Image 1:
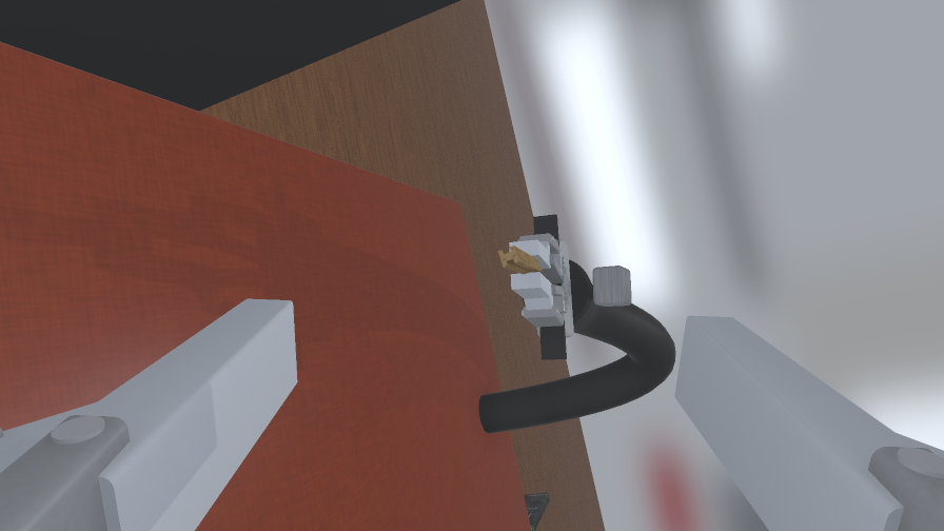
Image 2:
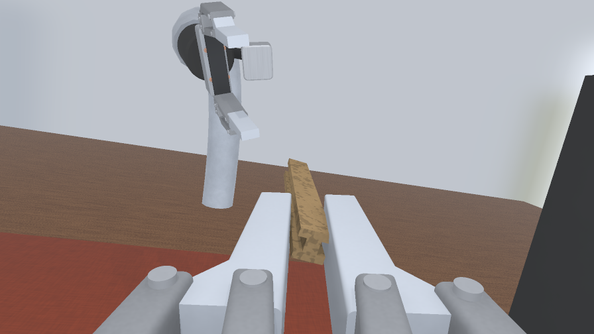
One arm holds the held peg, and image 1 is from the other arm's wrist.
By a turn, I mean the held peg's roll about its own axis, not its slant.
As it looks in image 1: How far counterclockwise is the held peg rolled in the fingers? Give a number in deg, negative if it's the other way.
15
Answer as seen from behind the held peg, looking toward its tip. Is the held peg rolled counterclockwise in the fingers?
no
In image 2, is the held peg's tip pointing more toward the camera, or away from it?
away
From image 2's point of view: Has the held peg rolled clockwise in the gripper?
yes
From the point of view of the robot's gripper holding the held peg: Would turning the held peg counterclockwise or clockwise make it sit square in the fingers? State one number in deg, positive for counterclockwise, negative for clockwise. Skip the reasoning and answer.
15
